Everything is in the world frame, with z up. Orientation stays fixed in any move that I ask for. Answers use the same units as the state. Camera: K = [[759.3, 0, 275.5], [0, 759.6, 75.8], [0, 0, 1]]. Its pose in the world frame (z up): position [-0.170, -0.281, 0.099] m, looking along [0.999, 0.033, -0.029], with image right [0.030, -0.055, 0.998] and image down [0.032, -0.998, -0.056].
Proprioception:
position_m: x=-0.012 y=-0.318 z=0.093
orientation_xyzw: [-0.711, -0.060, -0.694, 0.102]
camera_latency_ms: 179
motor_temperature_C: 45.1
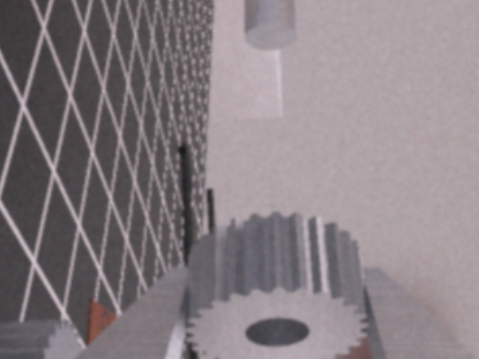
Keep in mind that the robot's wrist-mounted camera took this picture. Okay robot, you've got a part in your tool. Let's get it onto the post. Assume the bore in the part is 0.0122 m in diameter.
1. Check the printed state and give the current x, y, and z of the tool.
x=-0.012 y=-0.318 z=0.093
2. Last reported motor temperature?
45.1 C
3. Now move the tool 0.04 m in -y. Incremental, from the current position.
x=0.000 y=-0.040 z=0.000
